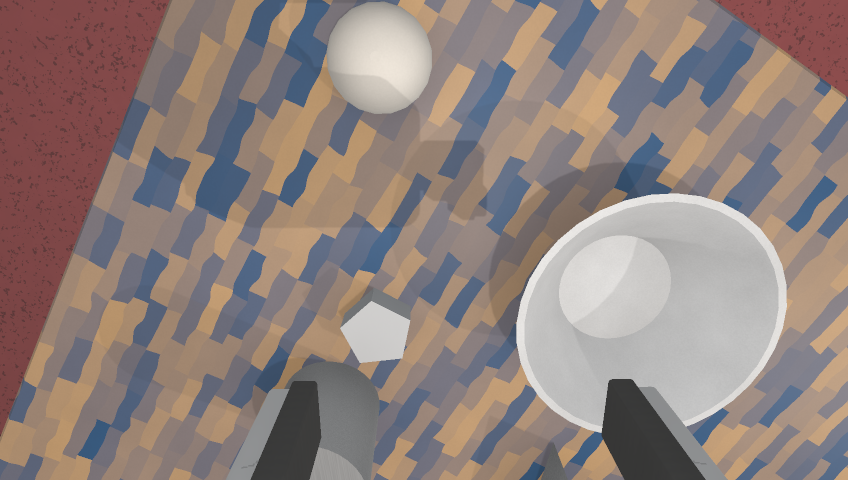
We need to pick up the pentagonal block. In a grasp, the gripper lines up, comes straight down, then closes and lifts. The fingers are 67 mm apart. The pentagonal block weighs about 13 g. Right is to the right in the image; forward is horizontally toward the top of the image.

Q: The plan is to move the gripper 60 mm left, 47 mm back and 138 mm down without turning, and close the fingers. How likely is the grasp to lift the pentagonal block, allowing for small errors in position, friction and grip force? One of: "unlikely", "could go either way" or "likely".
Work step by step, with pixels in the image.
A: Open fingertips: [264, 321] and [389, 320]
Their height above the table: 4 mm
Way in: a finger hits the pentagonal block at [389, 345].
Answer: unlikely

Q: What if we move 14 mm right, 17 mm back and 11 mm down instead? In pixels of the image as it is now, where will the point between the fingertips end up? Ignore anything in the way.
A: [510, 435]

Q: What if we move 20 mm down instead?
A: [456, 363]

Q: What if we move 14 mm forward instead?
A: [463, 355]

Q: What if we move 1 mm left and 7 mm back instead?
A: [456, 432]

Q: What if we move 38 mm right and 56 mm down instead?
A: [556, 305]

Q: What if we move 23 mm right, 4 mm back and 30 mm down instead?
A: [530, 357]
